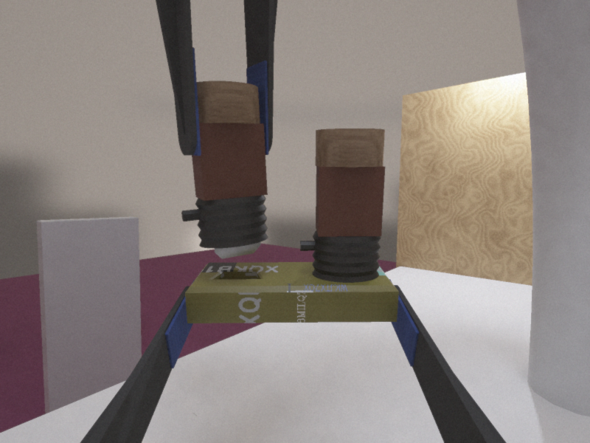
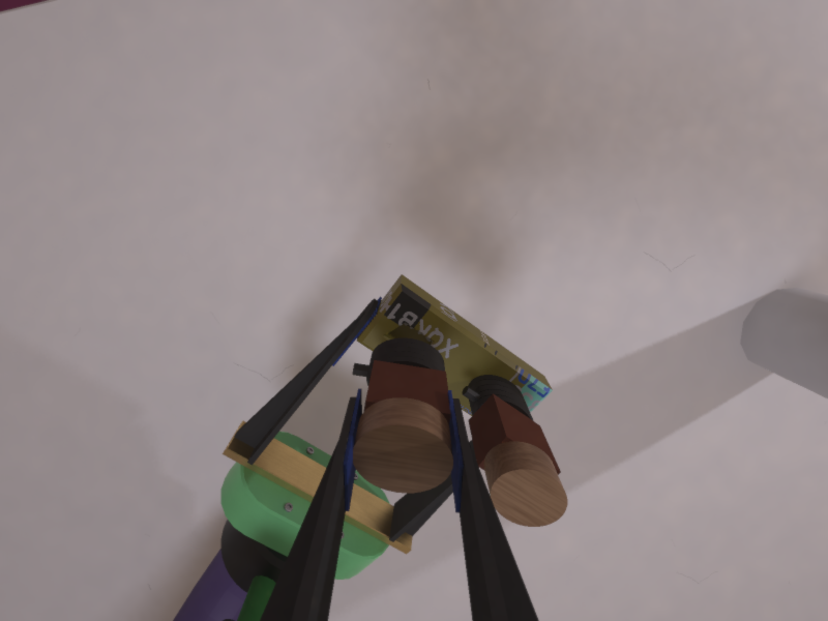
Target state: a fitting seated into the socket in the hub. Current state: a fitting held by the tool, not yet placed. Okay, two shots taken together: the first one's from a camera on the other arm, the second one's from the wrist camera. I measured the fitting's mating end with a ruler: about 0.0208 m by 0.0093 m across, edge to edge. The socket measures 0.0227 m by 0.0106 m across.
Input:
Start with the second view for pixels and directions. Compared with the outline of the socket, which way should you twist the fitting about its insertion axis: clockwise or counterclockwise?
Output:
Twist it clockwise.
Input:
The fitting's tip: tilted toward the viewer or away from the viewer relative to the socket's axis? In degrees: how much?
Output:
away, 2°
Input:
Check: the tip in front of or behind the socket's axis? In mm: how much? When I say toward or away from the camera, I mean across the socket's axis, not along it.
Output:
behind, 2 mm
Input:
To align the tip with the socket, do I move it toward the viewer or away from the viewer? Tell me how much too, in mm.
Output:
toward, 2 mm
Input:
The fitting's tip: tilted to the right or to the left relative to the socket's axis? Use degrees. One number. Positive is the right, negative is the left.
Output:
1
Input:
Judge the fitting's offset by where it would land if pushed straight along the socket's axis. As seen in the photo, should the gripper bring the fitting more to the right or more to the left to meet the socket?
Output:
It should bring it more to the right.
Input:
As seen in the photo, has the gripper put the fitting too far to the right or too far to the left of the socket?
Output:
It has put it too far to the left.
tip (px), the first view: (235, 254)
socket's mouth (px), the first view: (238, 274)
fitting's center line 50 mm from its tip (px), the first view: (227, 140)
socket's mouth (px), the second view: (412, 341)
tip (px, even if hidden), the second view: (408, 355)
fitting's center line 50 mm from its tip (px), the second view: (404, 419)
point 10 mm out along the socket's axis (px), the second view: (412, 351)
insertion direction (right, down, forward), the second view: [-0.01, -0.36, 0.93]
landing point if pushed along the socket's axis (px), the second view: (408, 345)
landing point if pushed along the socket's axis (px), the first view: (236, 276)
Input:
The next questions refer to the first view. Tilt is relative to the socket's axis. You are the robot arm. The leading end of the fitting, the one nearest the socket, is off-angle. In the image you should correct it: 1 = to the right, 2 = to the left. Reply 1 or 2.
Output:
2
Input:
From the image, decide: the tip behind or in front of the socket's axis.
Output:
in front
